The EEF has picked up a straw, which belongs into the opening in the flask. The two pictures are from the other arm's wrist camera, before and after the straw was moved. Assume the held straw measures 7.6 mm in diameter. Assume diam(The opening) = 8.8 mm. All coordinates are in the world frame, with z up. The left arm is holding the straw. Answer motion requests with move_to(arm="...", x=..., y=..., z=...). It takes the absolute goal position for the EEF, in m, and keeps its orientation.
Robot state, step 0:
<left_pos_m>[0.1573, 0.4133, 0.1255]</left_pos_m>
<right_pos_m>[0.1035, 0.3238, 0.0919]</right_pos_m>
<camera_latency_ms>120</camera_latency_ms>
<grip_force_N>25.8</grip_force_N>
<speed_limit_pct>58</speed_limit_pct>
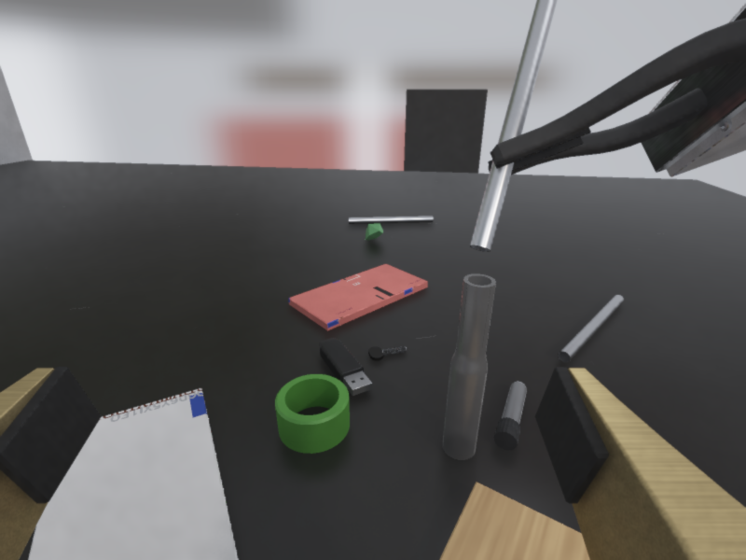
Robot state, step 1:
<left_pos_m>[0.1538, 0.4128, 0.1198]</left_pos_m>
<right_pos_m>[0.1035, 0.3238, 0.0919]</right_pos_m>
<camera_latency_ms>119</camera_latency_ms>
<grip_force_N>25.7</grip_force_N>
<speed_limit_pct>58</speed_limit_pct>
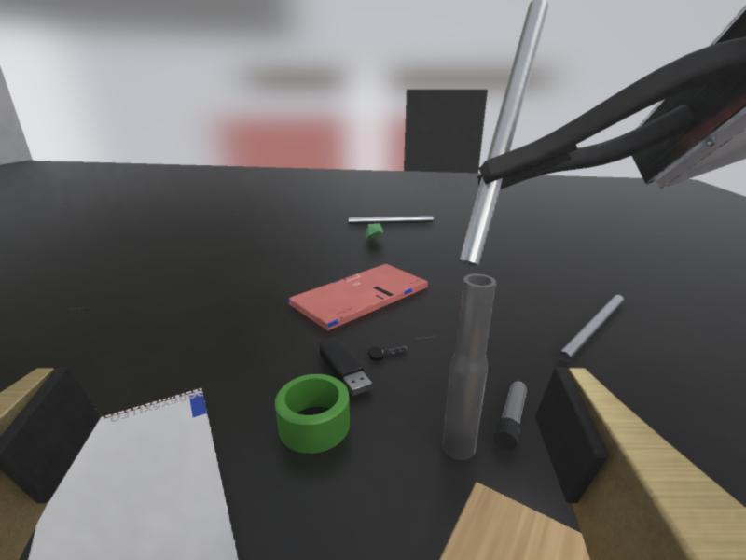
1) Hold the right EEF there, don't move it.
move_to(arm="right", x=0.1035, y=0.3238, z=0.0919)
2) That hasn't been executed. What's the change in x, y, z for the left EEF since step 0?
[-0.0035, -0.0005, -0.0057]
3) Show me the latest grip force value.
25.7 N
